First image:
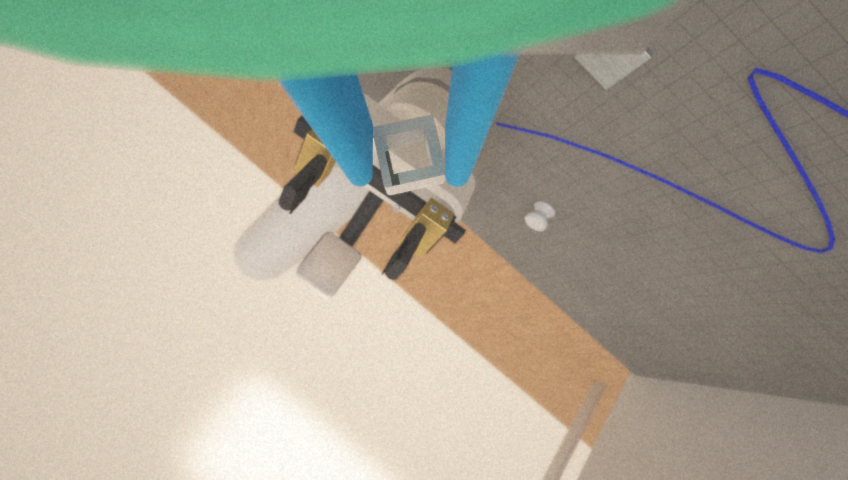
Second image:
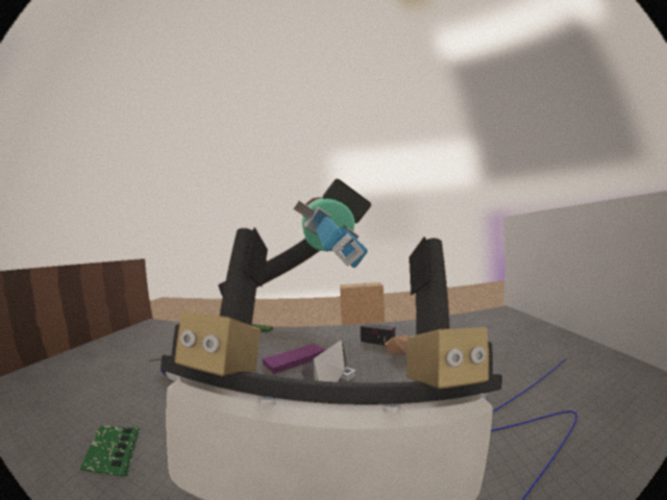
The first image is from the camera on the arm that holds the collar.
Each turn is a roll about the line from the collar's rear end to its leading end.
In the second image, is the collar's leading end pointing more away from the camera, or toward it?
Toward
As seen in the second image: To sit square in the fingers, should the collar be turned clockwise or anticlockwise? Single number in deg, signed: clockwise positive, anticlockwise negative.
-13
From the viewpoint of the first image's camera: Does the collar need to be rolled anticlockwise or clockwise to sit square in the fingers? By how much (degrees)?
Clockwise, 13 deg
